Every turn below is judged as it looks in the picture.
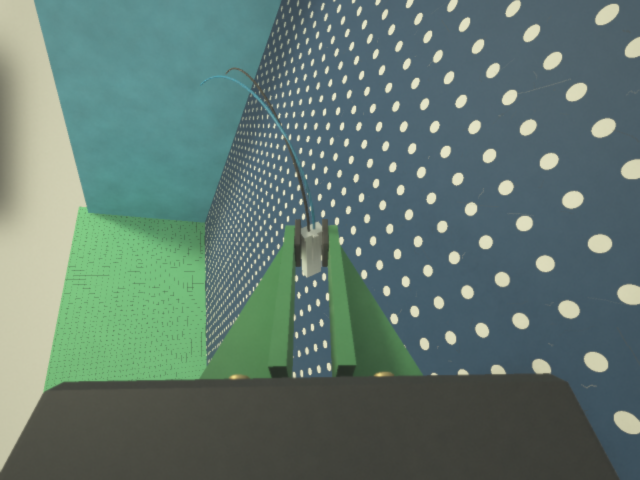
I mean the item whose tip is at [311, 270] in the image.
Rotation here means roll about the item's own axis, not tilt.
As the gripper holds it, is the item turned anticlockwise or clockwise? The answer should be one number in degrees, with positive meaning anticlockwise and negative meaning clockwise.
29
